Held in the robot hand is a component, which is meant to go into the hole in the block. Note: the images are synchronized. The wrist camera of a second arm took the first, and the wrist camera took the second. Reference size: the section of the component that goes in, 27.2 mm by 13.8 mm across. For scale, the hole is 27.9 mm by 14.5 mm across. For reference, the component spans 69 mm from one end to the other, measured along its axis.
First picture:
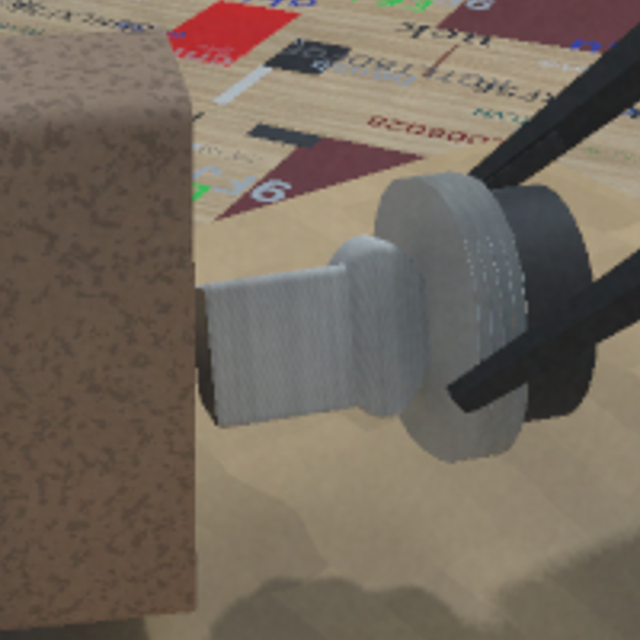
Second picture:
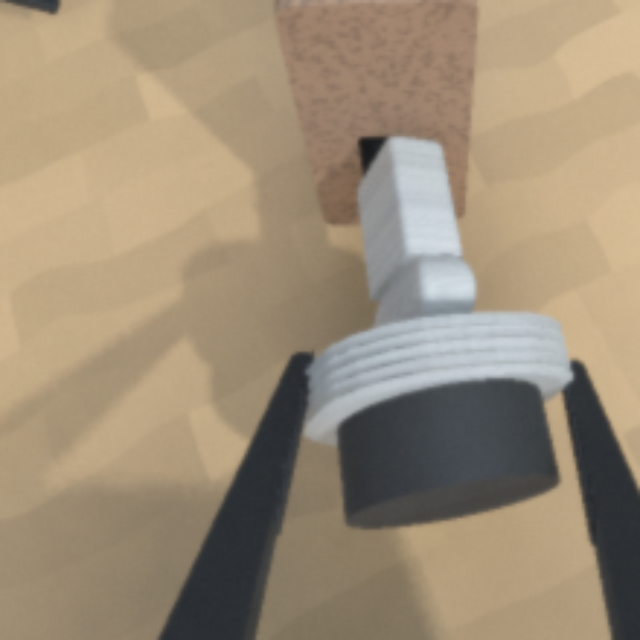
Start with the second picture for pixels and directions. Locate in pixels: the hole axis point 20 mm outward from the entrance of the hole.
(392, 243)
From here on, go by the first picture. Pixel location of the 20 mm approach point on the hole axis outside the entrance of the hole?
(285, 389)
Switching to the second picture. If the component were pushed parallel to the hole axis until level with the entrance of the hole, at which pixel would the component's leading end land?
(399, 146)
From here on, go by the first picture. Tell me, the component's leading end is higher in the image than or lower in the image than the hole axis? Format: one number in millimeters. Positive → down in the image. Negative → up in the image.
-8
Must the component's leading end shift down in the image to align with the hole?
yes
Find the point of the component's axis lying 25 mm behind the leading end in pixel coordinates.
(330, 333)
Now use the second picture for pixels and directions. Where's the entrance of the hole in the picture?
(390, 162)
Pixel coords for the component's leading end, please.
(399, 164)
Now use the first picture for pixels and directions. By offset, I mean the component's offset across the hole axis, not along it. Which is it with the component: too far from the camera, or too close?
Too close to the camera, 3 mm.
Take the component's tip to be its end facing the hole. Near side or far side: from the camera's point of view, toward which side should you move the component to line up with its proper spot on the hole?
Far side
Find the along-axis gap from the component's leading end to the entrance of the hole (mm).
5
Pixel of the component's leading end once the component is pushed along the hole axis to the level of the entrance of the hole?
(178, 353)
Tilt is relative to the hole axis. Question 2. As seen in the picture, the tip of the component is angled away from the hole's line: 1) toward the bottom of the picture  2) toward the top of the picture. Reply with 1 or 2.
1
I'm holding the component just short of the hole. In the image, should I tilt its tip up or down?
Up
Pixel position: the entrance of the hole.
(180, 398)
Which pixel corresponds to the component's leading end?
(202, 352)
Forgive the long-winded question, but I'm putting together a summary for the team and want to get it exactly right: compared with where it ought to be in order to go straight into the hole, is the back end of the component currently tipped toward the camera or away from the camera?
Away
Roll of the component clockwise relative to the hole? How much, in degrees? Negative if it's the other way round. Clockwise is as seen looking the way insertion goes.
+20
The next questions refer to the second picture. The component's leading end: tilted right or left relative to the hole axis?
left
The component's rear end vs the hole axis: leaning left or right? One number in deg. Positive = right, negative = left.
+7
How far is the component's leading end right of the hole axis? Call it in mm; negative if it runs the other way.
+2
